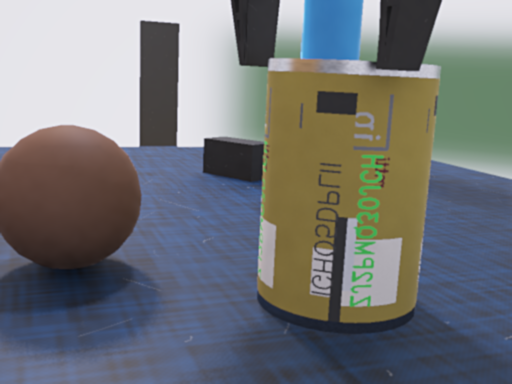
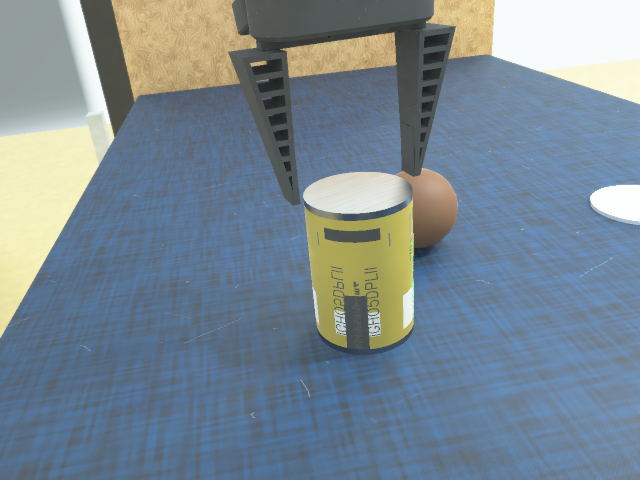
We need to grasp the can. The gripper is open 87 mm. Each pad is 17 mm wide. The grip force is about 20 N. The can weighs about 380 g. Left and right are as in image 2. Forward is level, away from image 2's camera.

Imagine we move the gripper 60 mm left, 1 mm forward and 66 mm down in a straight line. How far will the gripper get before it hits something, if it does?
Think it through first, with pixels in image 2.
Path of the gripper's tip: (353, 186) to (279, 271)
Height above the table: 107 mm to 41 mm
After 24 mm, a finger hits the can at (392, 174).
Answer: About 24 mm
